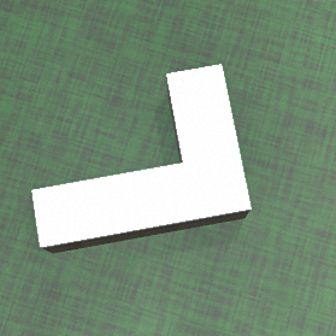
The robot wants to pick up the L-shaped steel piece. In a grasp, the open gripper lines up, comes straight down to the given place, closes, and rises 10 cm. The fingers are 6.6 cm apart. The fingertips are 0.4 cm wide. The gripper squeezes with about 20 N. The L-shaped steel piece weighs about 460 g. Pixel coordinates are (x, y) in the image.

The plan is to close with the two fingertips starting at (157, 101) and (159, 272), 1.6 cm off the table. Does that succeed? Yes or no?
Yes
